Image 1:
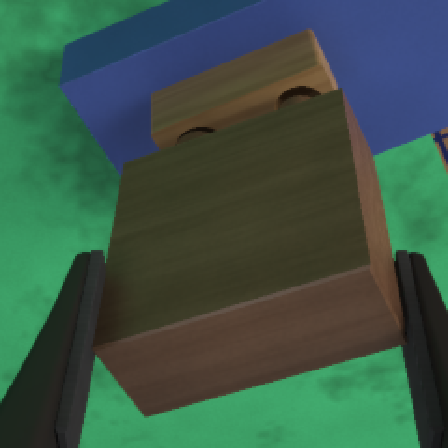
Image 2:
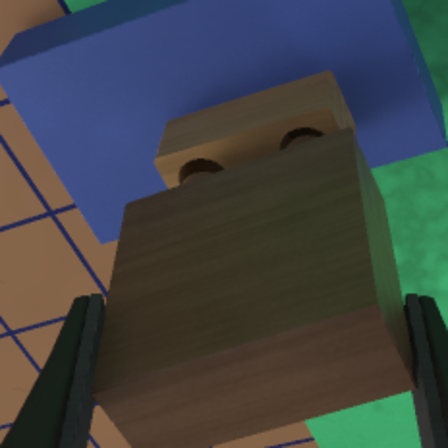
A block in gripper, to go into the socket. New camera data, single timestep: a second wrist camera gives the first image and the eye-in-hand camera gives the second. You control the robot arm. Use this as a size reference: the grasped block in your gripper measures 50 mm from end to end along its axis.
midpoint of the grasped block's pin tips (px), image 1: (248, 129)
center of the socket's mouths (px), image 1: (249, 127)
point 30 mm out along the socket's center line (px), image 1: (267, 241)
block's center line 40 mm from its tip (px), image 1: (249, 294)
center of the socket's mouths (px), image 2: (253, 164)
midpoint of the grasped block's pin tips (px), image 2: (255, 170)
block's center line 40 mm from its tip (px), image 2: (253, 337)
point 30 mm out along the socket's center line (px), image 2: (235, 279)
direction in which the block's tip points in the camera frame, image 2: [0.01, -0.50, 0.87]
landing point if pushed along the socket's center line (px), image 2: (255, 166)
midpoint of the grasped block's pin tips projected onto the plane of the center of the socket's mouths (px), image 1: (248, 125)
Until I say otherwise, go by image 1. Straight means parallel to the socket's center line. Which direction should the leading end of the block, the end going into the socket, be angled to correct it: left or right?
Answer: left
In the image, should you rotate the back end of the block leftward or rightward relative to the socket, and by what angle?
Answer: Rightward, 5°
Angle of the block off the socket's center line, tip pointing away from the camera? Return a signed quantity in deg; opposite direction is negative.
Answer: 1
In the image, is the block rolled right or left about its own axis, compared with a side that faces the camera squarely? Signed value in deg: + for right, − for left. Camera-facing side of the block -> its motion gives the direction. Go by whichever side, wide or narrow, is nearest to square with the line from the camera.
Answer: -23
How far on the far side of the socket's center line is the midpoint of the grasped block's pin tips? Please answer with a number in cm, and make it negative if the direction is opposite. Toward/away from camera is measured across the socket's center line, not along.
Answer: 0.0
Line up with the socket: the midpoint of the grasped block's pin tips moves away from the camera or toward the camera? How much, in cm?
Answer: 0.0 cm
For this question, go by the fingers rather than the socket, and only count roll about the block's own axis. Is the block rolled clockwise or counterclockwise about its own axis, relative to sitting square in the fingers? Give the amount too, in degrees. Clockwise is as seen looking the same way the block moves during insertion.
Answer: counterclockwise, 23°
